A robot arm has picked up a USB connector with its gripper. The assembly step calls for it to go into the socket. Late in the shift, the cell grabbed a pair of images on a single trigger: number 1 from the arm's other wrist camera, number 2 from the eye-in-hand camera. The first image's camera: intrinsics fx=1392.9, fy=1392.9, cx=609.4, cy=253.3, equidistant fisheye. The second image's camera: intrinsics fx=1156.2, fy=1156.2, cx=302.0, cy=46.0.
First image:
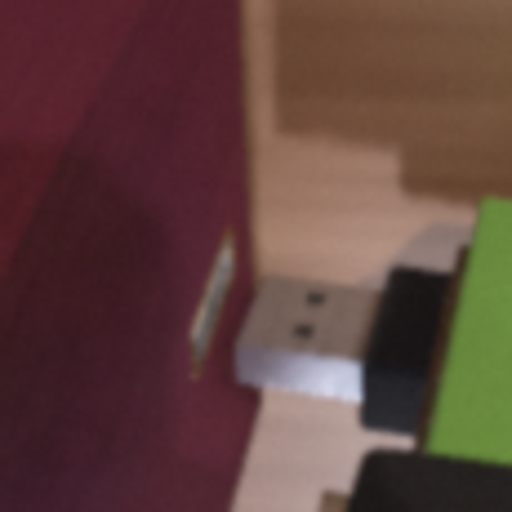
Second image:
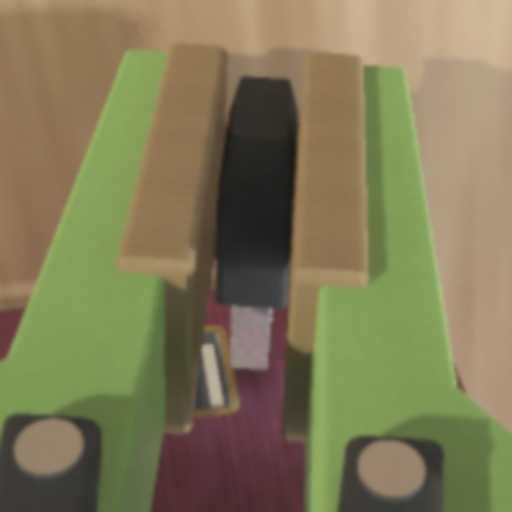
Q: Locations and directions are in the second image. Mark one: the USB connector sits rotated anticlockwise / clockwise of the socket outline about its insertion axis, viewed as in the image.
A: clockwise
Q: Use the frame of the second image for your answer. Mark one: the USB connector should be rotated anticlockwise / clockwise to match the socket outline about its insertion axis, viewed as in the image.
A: anticlockwise
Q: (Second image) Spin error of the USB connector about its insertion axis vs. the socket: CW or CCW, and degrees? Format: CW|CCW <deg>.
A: CW 13
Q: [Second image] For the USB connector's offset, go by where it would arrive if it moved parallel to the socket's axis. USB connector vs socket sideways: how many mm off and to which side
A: 5.6 mm, right
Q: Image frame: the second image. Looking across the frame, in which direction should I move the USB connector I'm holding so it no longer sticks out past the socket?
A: To the left.
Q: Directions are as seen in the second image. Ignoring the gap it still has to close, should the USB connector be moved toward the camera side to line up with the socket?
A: Yes
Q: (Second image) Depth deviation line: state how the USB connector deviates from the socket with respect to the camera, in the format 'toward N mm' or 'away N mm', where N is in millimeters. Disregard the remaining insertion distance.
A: away 3.9 mm
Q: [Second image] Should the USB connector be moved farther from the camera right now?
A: No
